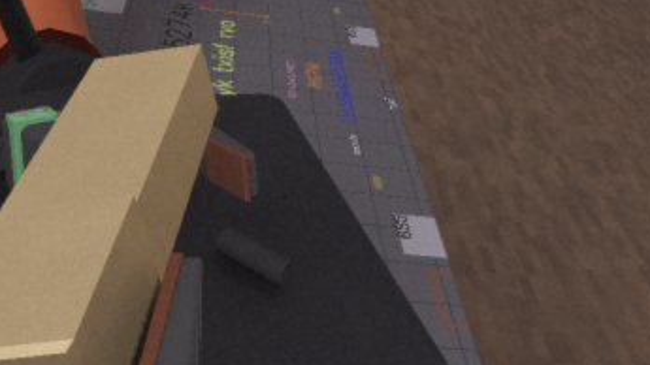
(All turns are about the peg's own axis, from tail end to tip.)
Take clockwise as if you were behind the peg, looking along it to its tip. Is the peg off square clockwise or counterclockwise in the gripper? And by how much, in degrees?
counterclockwise, 13 degrees
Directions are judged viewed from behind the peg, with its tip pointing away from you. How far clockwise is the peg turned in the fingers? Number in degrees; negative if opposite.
-13
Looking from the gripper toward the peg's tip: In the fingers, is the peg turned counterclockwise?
yes
